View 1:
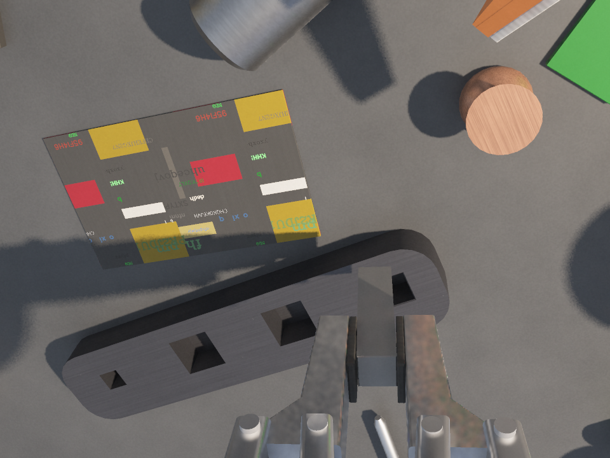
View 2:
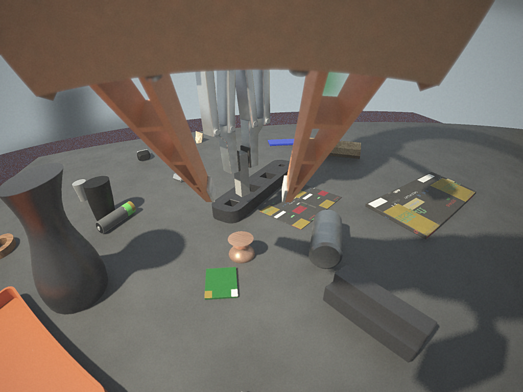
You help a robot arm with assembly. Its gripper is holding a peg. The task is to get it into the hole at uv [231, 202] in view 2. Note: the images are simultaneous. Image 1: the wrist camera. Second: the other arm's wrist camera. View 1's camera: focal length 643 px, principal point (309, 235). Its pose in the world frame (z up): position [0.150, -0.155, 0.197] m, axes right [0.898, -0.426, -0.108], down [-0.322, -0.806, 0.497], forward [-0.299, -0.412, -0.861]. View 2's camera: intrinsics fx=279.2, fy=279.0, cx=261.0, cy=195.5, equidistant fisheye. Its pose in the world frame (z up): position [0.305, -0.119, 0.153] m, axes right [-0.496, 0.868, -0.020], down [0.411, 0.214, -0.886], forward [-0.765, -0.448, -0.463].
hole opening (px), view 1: (392, 291)
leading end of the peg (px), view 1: (375, 280)
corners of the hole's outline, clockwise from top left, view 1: (370, 283), (402, 273), (414, 299), (383, 309)
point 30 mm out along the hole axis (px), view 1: (393, 348)
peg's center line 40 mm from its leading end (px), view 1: (377, 363)
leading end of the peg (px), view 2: (242, 193)
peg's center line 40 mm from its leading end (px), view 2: (240, 155)
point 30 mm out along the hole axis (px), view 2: (229, 176)
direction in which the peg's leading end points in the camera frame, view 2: [0.04, 0.87, 0.49]
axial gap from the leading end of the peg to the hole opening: 14.1 mm
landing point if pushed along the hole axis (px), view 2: (243, 206)
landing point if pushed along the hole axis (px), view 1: (376, 256)
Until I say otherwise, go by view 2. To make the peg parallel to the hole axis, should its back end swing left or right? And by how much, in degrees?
right, 1°
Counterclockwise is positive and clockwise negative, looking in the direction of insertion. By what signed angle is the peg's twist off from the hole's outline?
-21°
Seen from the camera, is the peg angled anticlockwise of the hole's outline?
No
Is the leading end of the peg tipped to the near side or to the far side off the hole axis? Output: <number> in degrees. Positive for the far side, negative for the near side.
+2
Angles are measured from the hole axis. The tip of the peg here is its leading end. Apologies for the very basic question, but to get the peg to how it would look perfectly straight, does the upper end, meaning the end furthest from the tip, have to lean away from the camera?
Yes
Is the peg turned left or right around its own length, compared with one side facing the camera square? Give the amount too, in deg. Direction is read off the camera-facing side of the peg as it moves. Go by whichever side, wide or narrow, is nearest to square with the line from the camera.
Hard to tell from this view: probably between 24° right and 70° right. I'd look again from closer, or from another side.
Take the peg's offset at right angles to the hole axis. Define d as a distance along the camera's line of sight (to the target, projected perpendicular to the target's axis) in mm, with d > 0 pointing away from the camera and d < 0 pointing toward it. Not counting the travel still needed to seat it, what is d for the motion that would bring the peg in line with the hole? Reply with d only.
8.9
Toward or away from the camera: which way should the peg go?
Away from the camera
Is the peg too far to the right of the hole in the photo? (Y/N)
Y
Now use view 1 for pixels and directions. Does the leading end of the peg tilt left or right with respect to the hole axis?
left
